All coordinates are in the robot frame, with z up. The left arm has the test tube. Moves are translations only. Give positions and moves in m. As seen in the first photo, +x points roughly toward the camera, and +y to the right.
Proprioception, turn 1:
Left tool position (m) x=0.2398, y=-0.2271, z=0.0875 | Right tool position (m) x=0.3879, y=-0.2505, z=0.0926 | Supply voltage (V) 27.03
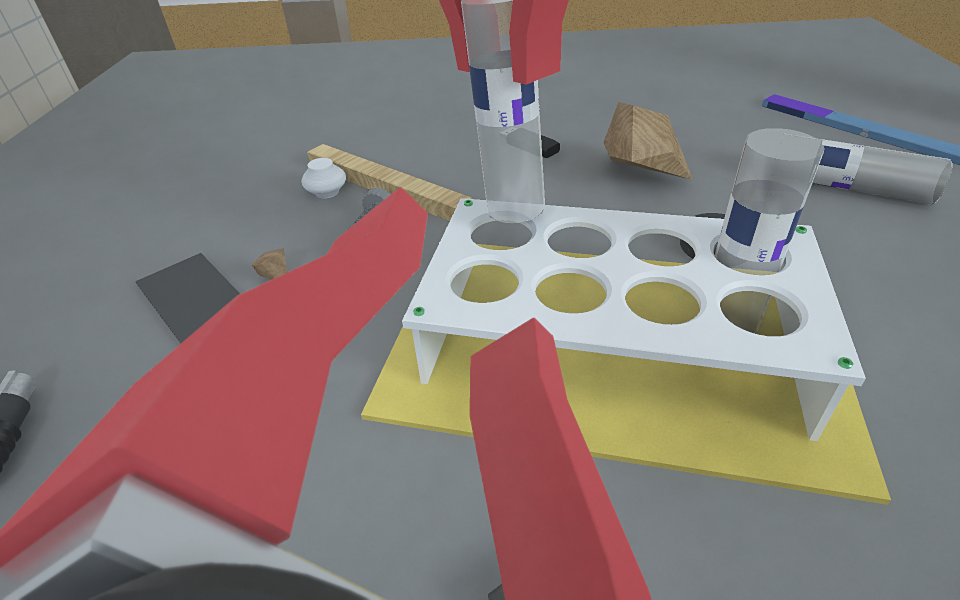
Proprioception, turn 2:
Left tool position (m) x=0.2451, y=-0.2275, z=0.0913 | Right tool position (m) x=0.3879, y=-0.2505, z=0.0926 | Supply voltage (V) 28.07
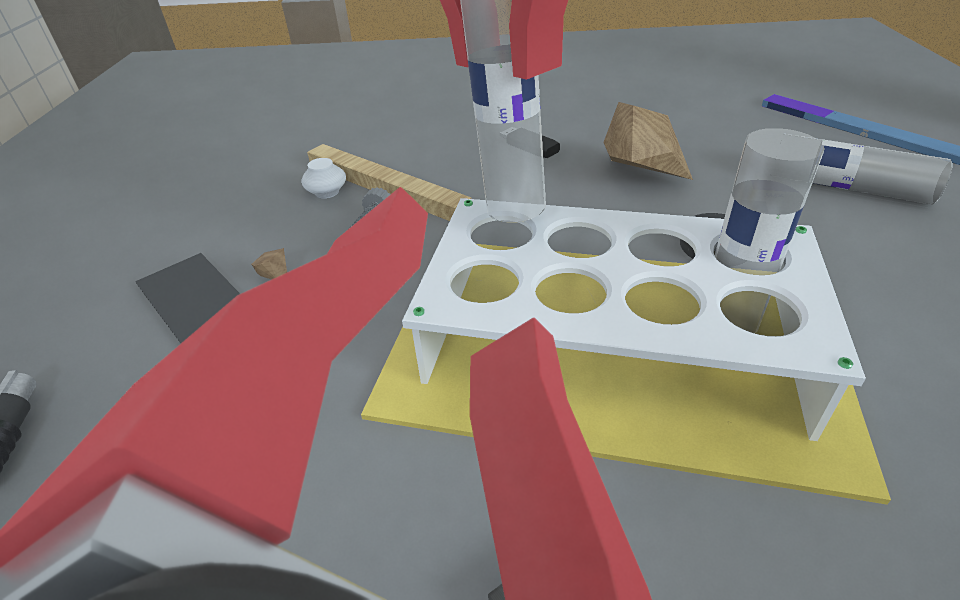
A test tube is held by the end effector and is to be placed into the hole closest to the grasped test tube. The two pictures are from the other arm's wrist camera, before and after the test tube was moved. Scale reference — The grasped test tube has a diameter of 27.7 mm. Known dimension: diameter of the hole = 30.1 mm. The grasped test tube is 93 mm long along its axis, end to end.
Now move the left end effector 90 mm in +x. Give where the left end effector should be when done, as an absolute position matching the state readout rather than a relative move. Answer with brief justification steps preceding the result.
Now at x=0.2451, y=-0.2275, z=0.0913
Move by x=0.0900, y=0.0000, z=0.0000
x: 0.2451 + 0.0900 = 0.3351
y: -0.2275 + 0.0000 = -0.2275
z: 0.0913 + 0.0000 = 0.0913
Answer: x=0.3351, y=-0.2275, z=0.0913

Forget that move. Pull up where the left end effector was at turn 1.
x=0.2398, y=-0.2271, z=0.0875
